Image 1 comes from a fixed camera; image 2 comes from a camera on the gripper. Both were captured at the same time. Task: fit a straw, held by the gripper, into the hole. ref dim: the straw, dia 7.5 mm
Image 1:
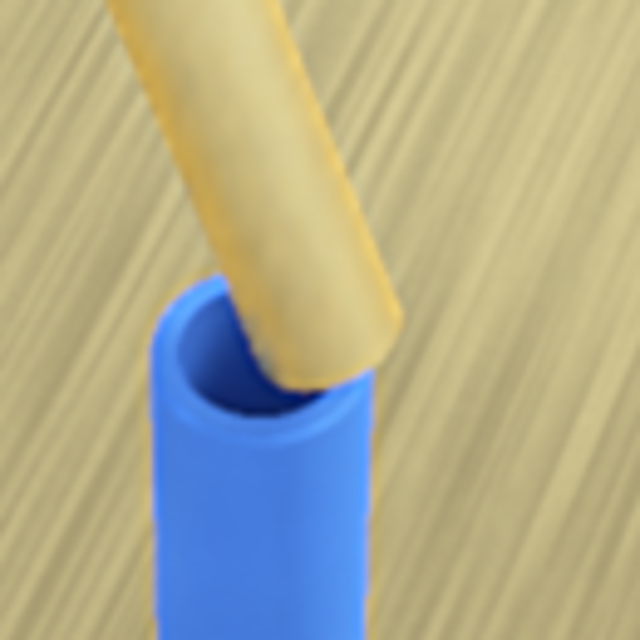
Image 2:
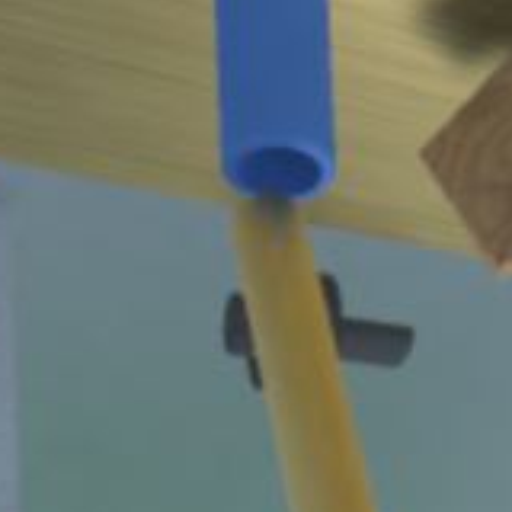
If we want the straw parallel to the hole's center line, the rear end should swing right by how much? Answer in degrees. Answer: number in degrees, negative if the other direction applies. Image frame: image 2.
-8
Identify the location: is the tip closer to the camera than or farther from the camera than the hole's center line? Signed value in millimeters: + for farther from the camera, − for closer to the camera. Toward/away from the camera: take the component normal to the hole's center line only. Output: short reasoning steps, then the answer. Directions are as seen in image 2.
Image 2: tip at [267, 223], hole at [279, 173]
Image 1: tip at [329, 334], hole at [261, 350]
Let g be the gap along the axis, d the offset away from image 2's camera, and s the offset to the right in image 2
s ≈ -1.4 mm
In image 2 it looks 4.5 mm out along the axis: 0.85 g + 0.53 d = 4.5
In image 1 it looks 3.4 mm across the axis (right is positive): 1.0 d + 0.03 s = 3.4
Solving: g = 3.1 mm, d = 3.4 mm
Final answer: 3.4
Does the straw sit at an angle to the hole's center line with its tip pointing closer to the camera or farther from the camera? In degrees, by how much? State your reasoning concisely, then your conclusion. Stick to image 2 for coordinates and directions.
If it were straight, the straw would be seen about 60° from end-on
It's seen about 43° from end-on
Its rear end leans 60 - 43 = 17° closer to the camera, so its tip points farther from the camera
Final answer: Farther, 17°
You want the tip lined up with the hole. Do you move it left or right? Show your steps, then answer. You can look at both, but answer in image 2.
Tip at [267, 223], hole at [279, 173]
Gap along the axis ≈ 3.2 mm
Pushed straight in, it lands at [265, 193]
Its miss has a component of 14.2 px left
Scale that way ≈ 10.17 px/mm
Offset = 14.2 / 10.17 = 1.4 mm
Final answer: Right
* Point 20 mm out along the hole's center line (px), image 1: [262, 90]
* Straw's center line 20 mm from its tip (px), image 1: [207, 39]
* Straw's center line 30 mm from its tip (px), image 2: [322, 466]
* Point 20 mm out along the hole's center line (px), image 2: [287, 371]
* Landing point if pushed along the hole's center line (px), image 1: [328, 374]
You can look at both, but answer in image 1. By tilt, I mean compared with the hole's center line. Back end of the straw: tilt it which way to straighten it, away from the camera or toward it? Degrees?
Toward the camera, 9°
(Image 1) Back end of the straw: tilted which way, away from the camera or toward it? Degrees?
Away from the camera, 9°
